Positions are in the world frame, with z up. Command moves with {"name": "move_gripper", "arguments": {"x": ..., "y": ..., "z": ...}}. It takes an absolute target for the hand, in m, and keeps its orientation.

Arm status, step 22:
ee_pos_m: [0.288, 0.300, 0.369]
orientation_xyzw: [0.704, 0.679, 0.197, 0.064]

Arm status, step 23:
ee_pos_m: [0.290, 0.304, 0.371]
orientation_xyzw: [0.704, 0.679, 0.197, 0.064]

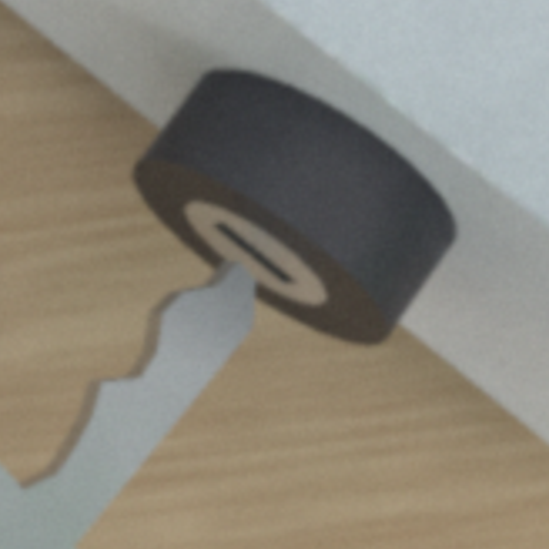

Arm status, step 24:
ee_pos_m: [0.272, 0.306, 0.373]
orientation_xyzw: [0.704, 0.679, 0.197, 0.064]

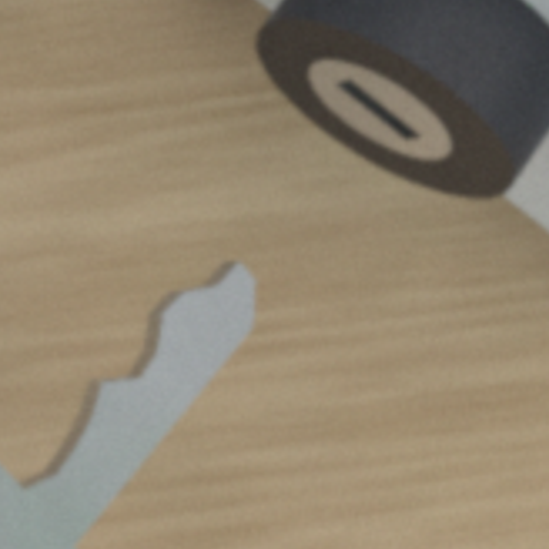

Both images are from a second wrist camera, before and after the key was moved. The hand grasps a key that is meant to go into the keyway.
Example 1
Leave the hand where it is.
{"name": "move_gripper", "arguments": {"x": 0.272, "y": 0.306, "z": 0.373}}

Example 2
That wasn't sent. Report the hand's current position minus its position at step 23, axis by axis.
[-0.018, 0.002, 0.002]
